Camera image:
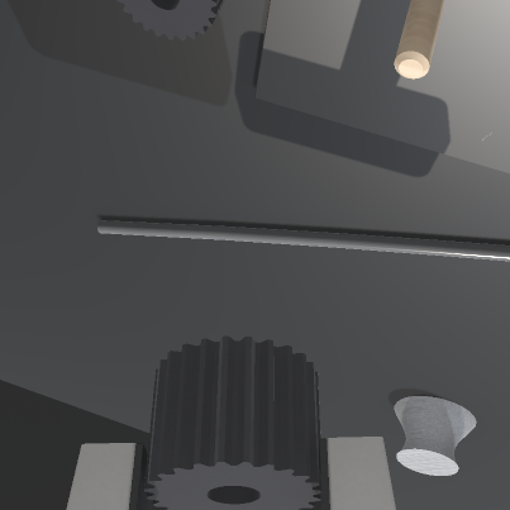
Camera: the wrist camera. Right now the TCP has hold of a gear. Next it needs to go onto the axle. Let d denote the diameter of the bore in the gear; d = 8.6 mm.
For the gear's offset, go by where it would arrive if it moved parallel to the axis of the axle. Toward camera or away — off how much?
2.4 mm away from the camera.
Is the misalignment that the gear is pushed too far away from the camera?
Yes
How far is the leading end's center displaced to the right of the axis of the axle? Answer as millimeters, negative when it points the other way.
-16.0
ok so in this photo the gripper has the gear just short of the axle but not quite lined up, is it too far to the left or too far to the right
too far to the left
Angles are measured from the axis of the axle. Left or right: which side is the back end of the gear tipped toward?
Right
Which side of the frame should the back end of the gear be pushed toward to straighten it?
Left
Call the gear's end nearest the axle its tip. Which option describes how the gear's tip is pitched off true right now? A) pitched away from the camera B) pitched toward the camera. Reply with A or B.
A
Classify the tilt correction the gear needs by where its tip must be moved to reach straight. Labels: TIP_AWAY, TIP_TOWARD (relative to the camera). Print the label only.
TIP_TOWARD
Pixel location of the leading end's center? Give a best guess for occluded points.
(237, 376)
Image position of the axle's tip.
(410, 68)
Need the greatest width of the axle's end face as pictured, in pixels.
24
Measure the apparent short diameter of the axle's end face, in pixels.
19
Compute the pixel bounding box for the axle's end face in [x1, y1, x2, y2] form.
[398, 59, 422, 78]
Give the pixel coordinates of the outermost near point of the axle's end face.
(413, 59)
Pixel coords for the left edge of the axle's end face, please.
(399, 65)
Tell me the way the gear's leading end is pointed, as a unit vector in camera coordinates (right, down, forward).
[0.00, -0.79, 0.61]
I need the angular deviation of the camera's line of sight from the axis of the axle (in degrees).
41
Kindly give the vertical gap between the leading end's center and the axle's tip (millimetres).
85.2
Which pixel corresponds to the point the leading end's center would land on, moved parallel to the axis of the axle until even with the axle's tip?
(342, 58)
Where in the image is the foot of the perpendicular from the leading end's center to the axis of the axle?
(328, 398)
